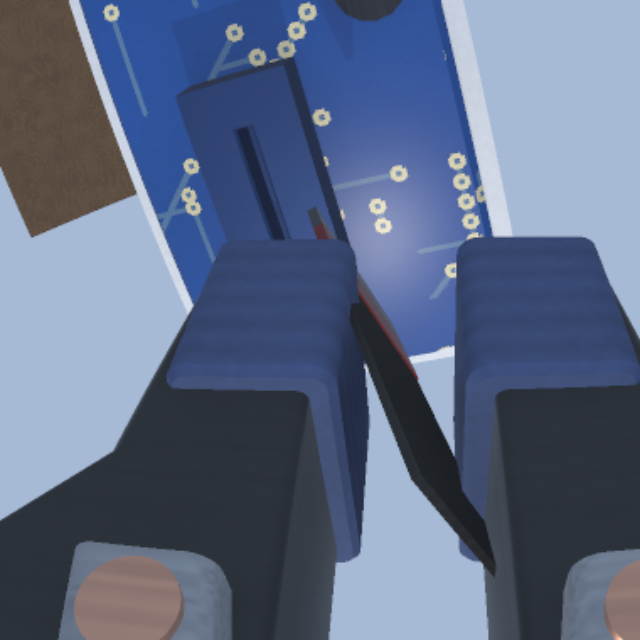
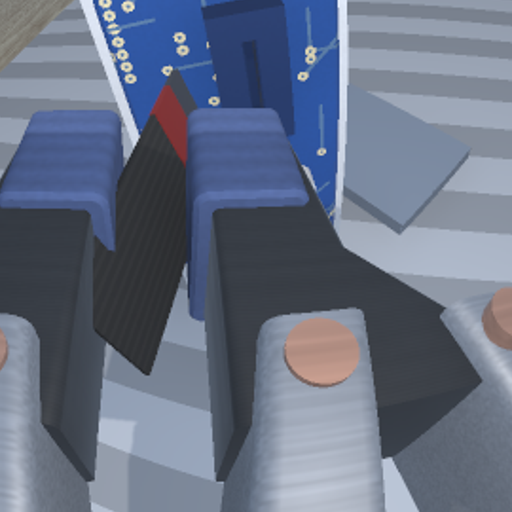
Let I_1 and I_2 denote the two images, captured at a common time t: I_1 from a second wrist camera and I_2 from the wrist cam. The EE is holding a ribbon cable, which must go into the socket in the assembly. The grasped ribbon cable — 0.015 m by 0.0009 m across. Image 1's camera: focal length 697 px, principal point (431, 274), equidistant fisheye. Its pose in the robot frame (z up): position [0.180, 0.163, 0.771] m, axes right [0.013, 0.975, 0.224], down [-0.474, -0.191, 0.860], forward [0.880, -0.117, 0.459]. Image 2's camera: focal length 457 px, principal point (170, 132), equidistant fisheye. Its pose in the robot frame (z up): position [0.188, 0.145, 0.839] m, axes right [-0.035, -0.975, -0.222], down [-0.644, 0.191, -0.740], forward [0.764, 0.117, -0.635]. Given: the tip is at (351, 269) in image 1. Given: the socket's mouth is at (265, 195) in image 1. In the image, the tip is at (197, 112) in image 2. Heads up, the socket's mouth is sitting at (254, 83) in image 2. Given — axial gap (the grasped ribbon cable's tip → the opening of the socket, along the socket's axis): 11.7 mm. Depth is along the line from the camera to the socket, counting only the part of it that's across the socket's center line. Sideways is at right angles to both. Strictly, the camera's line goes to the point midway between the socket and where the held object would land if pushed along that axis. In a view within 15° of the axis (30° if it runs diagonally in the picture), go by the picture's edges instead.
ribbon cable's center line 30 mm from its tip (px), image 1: (449, 489)
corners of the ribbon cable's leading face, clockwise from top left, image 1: (307, 211), (315, 205), (391, 322), (384, 327)
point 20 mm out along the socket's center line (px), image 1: (213, 283)
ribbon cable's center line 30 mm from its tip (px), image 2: (127, 298)
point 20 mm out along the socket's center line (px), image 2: (280, 166)
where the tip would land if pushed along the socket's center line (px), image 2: (191, 68)
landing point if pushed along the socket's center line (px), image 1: (363, 219)
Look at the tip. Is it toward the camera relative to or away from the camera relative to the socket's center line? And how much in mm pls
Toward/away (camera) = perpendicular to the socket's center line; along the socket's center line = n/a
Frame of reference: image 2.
toward, 5.7 mm
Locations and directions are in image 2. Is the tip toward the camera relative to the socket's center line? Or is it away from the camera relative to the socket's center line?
toward
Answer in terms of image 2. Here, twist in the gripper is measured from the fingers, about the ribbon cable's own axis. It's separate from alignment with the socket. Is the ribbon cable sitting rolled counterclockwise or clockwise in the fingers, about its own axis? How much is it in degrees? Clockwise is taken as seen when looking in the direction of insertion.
counterclockwise, 26 degrees
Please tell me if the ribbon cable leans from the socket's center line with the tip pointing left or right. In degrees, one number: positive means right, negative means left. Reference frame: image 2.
17
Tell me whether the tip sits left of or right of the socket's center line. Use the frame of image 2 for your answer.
left
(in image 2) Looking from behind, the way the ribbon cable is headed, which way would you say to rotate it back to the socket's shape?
Clockwise.
